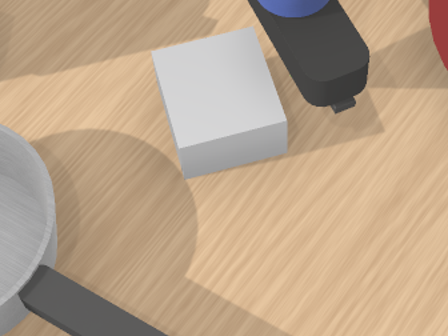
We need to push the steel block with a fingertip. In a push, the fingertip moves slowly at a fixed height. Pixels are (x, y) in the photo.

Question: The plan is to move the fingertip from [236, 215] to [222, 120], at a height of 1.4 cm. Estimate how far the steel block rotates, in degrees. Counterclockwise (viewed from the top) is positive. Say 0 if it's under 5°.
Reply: 0
